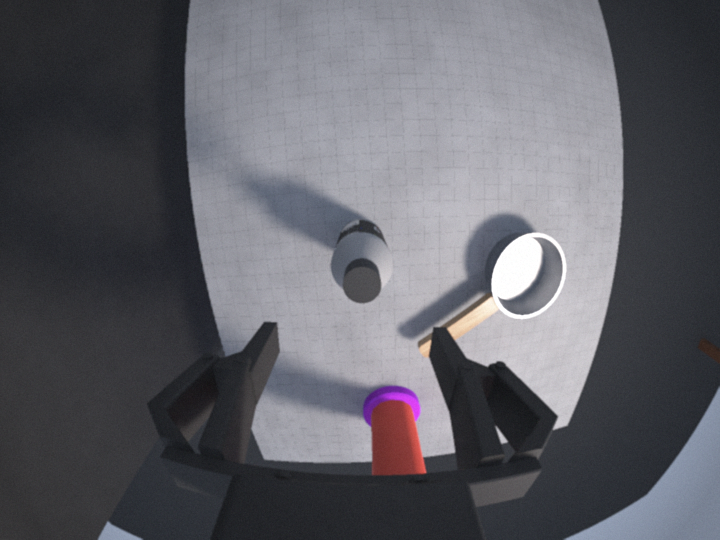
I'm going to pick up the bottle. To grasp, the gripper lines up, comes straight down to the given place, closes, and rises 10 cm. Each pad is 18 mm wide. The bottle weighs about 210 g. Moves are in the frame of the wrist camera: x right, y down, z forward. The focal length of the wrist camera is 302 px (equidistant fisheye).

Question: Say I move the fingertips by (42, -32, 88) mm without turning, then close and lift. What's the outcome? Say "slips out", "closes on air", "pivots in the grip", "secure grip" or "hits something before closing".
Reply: hits something before closing
